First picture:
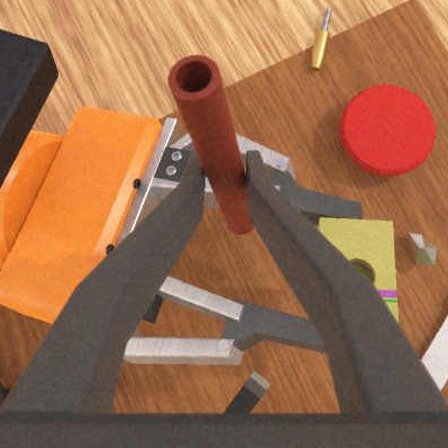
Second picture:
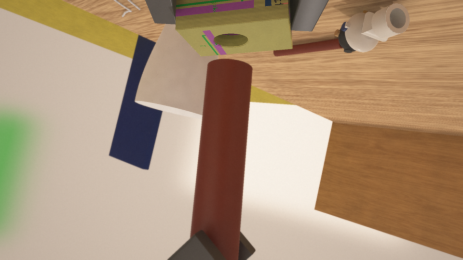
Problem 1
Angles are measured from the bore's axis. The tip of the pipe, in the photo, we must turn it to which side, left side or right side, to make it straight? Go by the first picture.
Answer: left
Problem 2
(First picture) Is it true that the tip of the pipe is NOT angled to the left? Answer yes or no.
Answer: yes
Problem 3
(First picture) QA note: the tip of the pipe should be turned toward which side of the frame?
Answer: Left
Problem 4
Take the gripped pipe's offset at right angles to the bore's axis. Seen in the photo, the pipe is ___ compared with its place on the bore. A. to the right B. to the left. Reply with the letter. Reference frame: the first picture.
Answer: B
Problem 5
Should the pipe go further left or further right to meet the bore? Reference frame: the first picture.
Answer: right
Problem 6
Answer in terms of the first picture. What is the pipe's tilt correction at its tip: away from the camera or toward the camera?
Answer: The tip needs 5° toward the camera.
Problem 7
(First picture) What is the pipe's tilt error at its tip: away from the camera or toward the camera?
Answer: The tip is off by 5° away from the camera.
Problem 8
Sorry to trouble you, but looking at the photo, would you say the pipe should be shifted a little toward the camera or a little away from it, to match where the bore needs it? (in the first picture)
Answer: toward
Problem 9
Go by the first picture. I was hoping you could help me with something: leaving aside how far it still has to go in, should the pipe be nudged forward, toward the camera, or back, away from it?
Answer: forward
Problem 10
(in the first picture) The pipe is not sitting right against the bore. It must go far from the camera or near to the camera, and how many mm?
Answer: Near to the camera, by 3.1 mm.
